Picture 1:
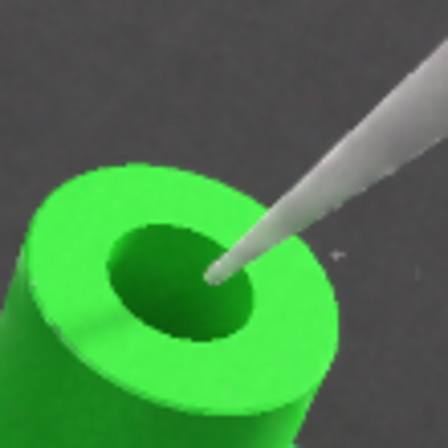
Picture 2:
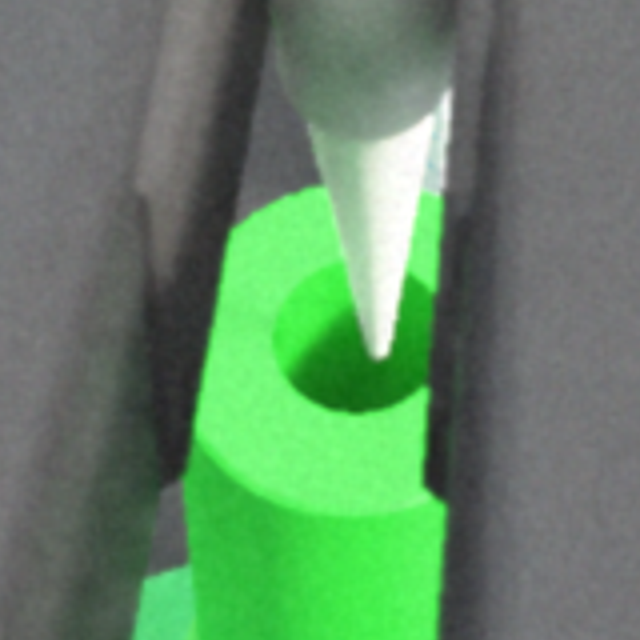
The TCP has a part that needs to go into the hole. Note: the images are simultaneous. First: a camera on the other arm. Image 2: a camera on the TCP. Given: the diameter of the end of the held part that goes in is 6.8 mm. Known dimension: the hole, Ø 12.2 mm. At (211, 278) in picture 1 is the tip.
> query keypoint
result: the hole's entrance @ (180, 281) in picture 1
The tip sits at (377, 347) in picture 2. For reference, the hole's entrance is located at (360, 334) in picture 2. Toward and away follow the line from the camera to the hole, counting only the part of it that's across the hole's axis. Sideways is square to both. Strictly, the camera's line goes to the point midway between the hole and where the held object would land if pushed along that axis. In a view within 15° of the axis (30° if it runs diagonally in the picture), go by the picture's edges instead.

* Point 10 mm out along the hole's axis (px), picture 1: (209, 208)
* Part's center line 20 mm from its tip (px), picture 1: (334, 181)
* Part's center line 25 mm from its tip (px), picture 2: (374, 240)
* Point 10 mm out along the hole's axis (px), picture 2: (362, 253)
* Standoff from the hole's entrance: 1.5 mm
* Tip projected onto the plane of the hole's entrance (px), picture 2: (377, 359)
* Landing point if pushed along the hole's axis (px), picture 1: (207, 289)

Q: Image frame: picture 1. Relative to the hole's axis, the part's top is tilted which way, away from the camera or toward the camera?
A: Toward

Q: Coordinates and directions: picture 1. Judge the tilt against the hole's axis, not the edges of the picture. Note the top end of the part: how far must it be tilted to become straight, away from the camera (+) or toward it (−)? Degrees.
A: 7°

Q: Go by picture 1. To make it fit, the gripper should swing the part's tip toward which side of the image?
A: Right

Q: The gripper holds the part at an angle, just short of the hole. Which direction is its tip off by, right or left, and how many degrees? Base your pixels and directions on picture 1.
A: Left, 16 degrees
